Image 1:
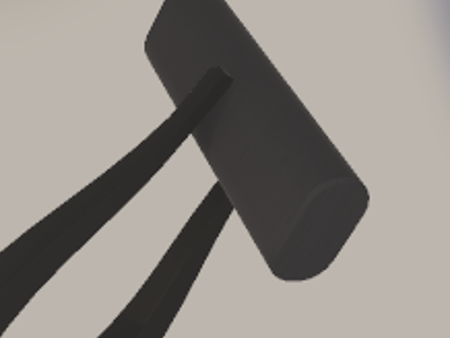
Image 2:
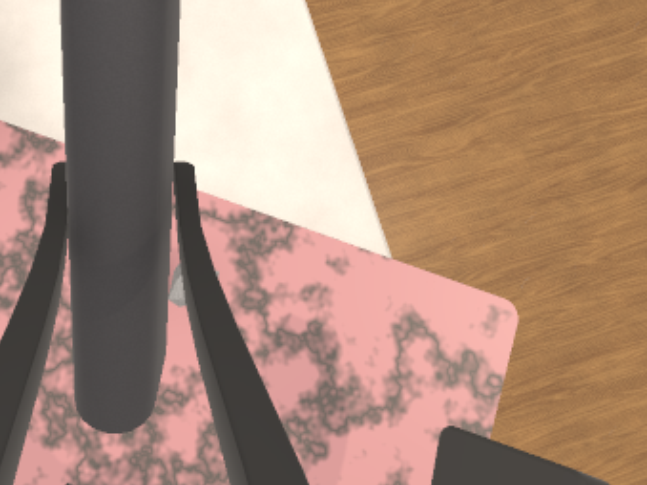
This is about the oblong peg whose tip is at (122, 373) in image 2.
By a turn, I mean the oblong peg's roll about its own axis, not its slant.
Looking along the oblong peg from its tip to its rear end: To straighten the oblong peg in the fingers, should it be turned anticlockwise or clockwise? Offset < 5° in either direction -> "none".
clockwise
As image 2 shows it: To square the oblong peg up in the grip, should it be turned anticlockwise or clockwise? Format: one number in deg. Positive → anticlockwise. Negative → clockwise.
13
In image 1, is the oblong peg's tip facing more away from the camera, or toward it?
toward
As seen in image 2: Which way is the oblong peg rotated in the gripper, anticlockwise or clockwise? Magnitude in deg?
13° clockwise
